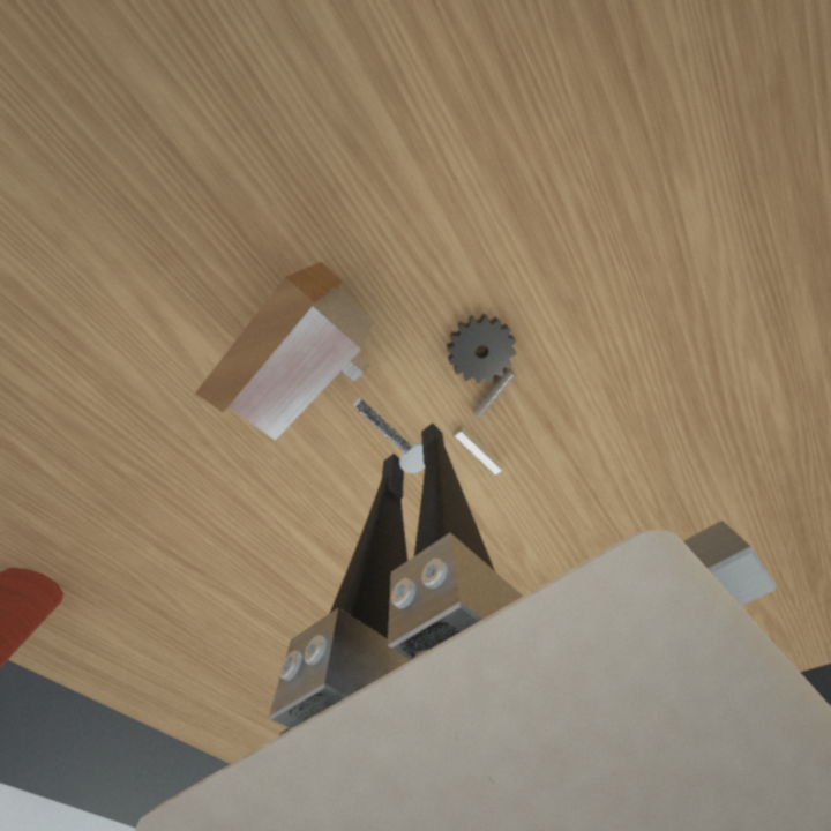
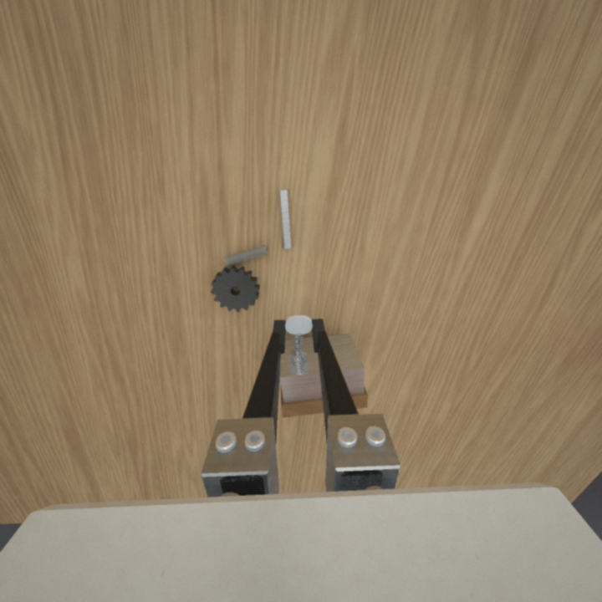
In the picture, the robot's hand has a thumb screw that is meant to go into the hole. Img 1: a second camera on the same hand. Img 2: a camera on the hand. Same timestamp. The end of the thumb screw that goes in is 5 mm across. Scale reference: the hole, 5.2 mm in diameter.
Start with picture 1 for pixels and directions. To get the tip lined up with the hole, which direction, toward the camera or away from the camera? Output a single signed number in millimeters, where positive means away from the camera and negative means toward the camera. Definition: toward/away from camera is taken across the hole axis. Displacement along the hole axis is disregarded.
23
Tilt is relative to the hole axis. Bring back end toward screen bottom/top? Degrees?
Toward screen top, 4°
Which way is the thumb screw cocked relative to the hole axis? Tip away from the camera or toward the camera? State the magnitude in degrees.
toward, 2°
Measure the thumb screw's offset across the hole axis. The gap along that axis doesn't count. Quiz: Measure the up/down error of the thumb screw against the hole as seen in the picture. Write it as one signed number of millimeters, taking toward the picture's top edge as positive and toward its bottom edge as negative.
-11 mm
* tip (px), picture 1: [356, 401]
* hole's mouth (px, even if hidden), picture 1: [361, 373]
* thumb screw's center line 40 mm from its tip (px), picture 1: [421, 462]
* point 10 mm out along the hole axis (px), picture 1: [377, 387]
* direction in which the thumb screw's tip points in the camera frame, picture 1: [-0.66, -0.67, -0.35]
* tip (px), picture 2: [299, 372]
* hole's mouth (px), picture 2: [297, 351]
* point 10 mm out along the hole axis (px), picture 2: [296, 340]
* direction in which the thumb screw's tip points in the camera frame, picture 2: [0.01, 0.90, 0.44]
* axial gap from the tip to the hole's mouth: 3 mm
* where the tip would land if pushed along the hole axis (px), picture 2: [300, 375]
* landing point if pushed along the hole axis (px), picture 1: [351, 397]
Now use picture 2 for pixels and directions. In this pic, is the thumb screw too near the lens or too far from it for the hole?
Too near
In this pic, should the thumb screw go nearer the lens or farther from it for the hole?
Farther
